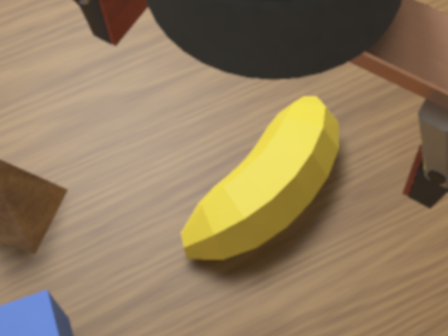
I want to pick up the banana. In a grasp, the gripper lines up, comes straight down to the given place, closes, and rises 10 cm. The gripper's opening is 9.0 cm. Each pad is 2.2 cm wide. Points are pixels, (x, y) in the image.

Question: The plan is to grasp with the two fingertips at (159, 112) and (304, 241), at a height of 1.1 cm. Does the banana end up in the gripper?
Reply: Yes
